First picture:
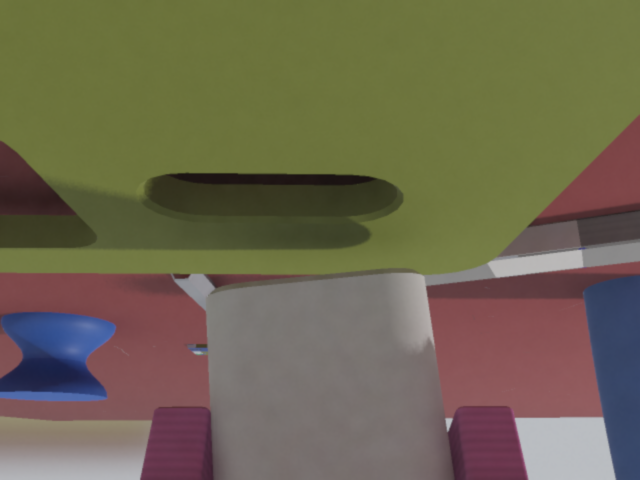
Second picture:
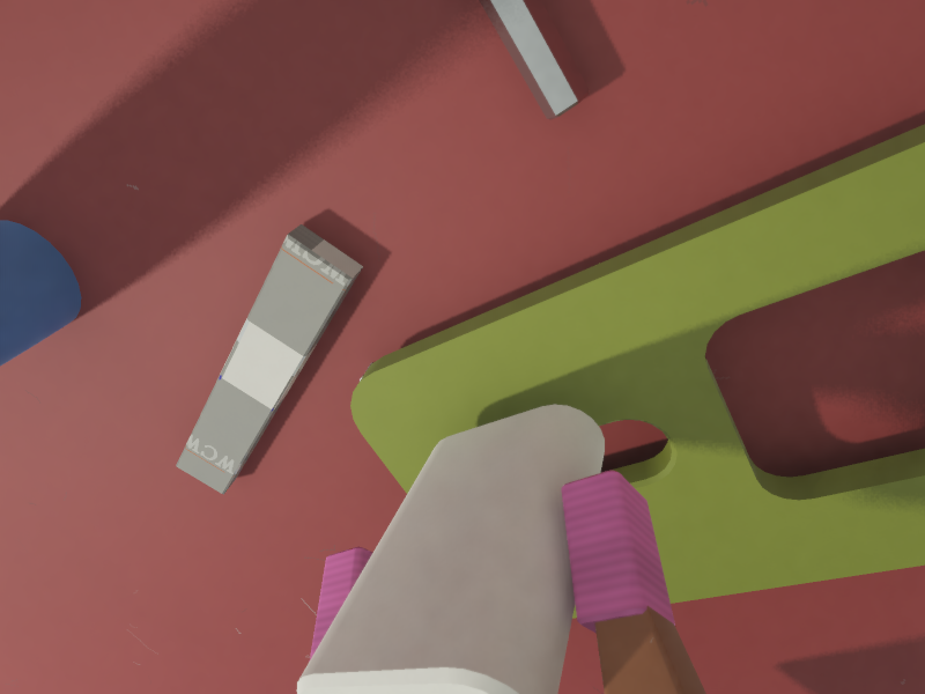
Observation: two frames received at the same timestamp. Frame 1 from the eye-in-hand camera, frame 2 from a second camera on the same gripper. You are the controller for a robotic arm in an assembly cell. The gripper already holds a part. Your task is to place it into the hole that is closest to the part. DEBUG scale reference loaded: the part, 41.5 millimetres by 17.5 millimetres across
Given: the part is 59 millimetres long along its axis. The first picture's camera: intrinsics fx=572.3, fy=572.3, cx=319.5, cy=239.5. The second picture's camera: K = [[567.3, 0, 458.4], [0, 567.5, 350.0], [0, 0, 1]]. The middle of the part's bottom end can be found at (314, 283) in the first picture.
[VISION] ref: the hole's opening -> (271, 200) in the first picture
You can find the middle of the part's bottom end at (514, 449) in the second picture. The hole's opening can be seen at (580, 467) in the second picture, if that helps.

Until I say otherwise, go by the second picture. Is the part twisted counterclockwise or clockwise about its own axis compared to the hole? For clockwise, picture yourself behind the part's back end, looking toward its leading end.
counterclockwise

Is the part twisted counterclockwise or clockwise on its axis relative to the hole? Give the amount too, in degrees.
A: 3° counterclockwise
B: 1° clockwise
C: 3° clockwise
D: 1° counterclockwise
A

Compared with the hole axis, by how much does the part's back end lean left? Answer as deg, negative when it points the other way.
7

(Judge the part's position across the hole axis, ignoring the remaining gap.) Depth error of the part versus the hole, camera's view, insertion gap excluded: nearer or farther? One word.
nearer

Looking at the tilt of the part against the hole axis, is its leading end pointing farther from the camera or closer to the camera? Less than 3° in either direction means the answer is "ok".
ok
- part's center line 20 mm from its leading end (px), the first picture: (325, 391)
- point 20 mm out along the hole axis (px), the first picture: (267, 318)
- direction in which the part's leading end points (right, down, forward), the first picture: [-0.10, -0.96, 0.27]
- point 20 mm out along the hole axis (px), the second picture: (577, 532)
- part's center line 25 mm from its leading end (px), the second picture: (480, 535)
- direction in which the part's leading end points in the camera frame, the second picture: [0.33, -0.48, 0.81]
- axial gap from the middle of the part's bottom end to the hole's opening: 9.5 mm
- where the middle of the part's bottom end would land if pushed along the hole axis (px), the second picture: (519, 423)
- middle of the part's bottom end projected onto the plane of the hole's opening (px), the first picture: (314, 236)
